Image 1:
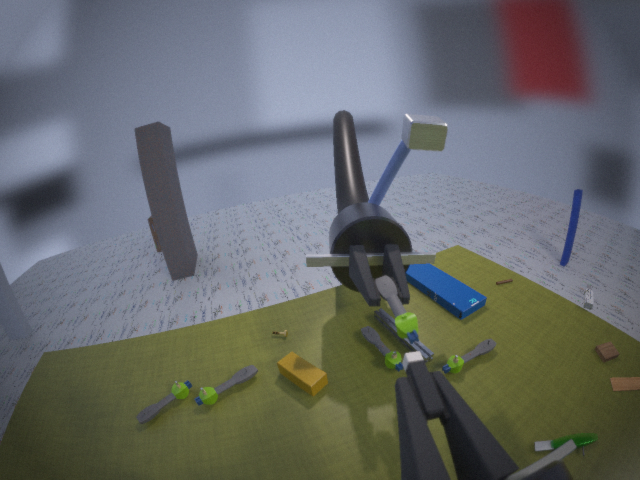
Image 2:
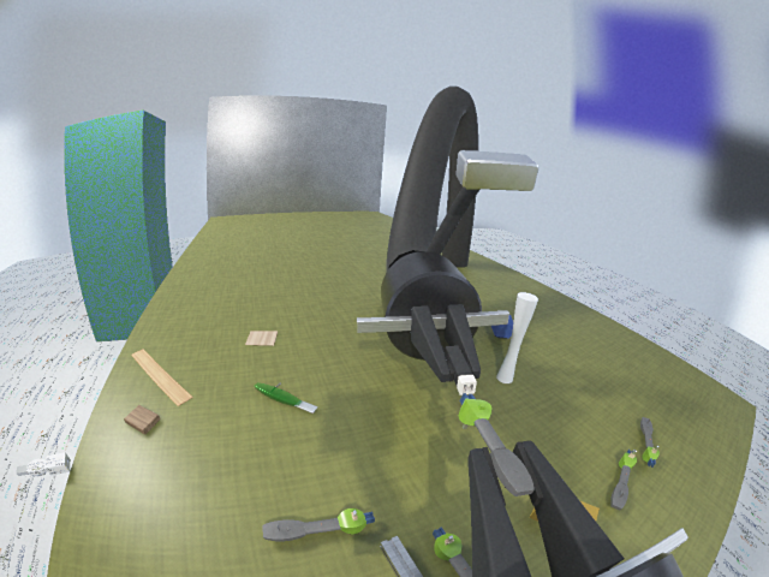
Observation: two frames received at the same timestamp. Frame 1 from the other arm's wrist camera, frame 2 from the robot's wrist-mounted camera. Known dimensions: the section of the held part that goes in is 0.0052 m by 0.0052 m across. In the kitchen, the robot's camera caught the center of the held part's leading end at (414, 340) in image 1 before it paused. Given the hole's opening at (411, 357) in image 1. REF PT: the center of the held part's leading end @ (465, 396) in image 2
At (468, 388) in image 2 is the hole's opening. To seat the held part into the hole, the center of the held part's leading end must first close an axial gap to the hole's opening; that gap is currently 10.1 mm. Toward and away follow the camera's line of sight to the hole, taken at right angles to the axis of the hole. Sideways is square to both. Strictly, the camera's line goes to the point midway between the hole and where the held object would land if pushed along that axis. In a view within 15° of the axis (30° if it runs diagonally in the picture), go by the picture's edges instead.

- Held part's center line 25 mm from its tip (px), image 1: (399, 312)
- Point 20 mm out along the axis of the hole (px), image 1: (401, 333)
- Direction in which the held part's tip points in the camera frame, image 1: [0.12, 0.43, -0.89]
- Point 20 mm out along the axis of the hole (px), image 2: (479, 412)
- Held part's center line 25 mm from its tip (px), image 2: (485, 428)
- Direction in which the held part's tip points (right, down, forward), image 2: [-0.15, -0.30, 0.94]
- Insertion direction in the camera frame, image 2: [-0.07, -0.36, 0.93]
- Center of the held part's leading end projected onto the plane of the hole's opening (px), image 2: (460, 384)
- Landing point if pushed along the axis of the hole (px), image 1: (420, 352)

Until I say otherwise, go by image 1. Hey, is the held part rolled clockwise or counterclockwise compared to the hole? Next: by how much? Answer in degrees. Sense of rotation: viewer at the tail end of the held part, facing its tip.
Hard to tell from this view: probably between 27 degrees clockwise and 6 degrees counterclockwise. I'd look again from closer, or from another side.

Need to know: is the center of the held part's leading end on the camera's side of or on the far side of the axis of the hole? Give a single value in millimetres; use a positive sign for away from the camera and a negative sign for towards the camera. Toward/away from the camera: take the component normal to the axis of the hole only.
-1

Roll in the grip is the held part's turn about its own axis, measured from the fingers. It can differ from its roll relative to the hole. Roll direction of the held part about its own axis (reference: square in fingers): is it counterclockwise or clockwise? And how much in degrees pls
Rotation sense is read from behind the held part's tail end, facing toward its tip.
Hard to tell from this view: somewhere between 21 degrees clockwise and 12 degrees counterclockwise. I'd look again from closer, or from another side.

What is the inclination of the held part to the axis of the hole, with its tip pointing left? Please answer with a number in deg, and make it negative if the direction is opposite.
-3

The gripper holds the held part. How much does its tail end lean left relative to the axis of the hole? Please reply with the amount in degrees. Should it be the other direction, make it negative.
3

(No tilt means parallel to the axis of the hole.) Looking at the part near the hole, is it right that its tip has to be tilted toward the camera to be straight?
Yes

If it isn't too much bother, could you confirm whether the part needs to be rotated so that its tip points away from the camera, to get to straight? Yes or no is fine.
No

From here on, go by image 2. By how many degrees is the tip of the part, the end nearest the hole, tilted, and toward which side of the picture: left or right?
6° to the left
